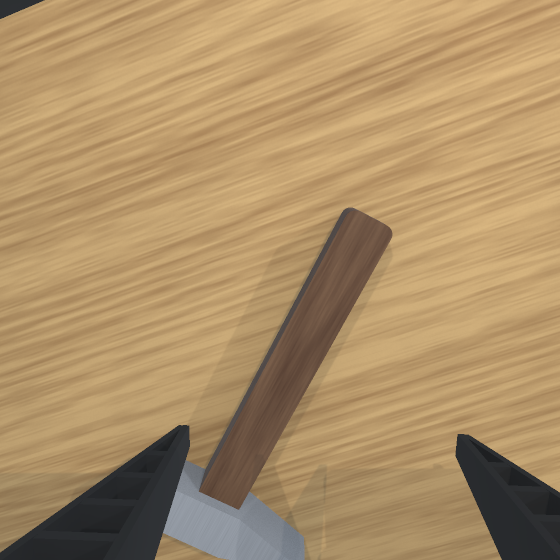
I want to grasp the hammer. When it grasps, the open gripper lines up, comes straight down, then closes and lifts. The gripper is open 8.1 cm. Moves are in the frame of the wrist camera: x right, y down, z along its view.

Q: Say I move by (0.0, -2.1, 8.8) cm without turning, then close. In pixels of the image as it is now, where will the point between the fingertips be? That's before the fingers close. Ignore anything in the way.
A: (306, 336)

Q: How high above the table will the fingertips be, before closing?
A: 1.3 cm

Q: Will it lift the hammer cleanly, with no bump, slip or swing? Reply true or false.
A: false
